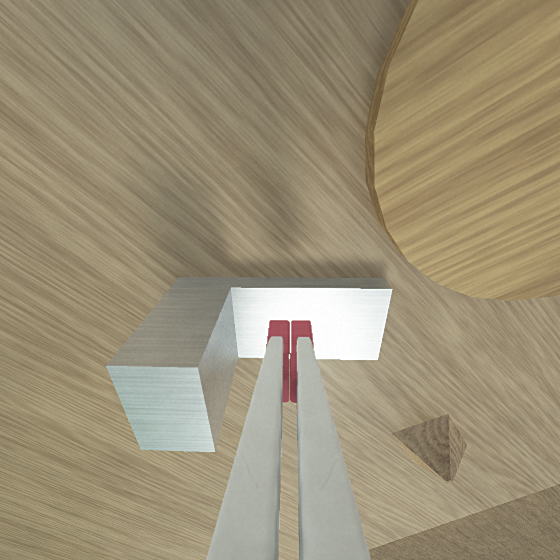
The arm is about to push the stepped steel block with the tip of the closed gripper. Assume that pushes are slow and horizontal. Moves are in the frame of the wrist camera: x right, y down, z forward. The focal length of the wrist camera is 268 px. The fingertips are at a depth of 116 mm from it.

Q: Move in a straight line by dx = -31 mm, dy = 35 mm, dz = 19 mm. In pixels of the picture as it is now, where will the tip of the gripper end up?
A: (226, 391)

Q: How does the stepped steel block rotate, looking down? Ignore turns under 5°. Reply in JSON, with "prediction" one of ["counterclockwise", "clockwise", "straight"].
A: {"prediction": "clockwise"}
